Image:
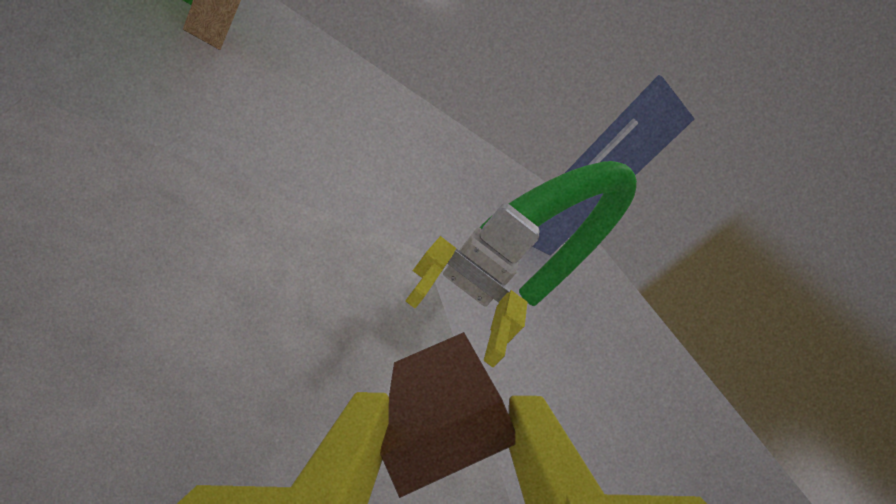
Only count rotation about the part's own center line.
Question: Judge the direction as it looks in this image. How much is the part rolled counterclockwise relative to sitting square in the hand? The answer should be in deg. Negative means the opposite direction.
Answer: 23
